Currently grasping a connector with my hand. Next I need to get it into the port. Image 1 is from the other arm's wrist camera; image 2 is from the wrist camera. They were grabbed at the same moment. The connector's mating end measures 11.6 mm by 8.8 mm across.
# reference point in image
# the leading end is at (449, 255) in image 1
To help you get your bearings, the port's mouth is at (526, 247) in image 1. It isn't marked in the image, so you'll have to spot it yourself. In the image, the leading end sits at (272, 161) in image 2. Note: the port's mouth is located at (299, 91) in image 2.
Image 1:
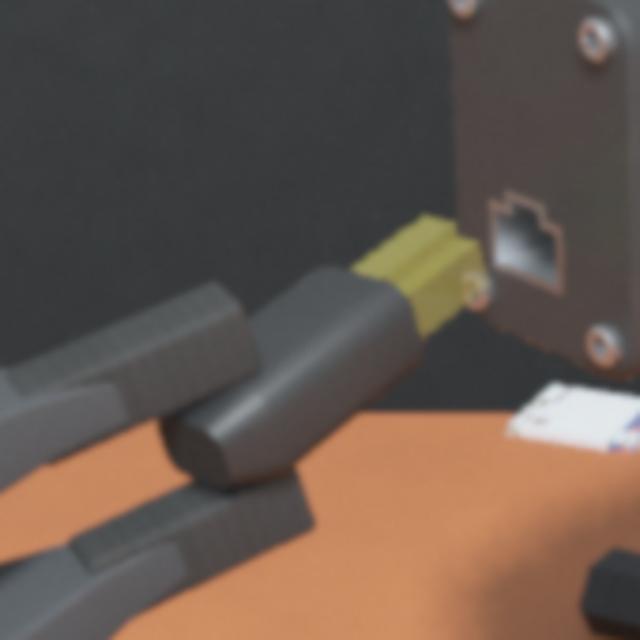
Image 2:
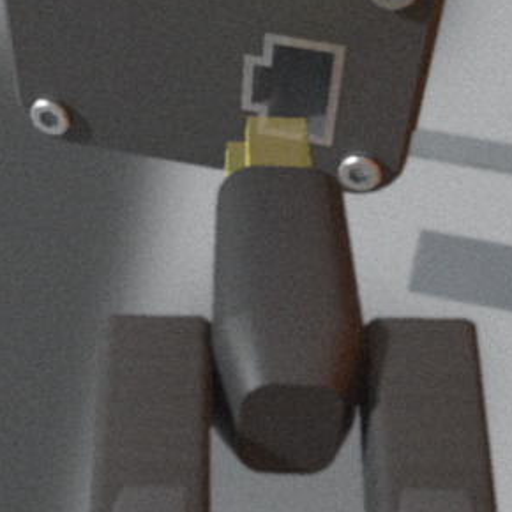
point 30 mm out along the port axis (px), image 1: (334, 308)
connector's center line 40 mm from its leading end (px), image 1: (230, 424)
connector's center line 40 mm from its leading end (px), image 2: (286, 384)
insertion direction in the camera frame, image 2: [0.25, -0.75, 0.61]
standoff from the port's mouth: 10.3 mm
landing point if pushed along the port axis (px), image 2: (289, 109)
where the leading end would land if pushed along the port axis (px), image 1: (512, 235)
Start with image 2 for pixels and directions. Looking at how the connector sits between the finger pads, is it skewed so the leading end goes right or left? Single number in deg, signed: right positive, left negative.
+1
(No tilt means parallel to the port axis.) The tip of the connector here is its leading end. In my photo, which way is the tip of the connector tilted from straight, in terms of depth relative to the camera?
Away from the camera
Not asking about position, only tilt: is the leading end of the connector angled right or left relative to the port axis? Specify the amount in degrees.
left, 11 degrees
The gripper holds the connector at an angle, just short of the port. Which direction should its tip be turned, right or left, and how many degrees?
Right, 11 degrees
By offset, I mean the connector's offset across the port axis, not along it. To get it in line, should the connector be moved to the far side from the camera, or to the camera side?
To the camera side, 2.9 mm.
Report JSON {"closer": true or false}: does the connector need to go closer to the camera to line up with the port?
{"closer": true}
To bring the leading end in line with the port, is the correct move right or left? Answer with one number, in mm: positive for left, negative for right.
-0.4
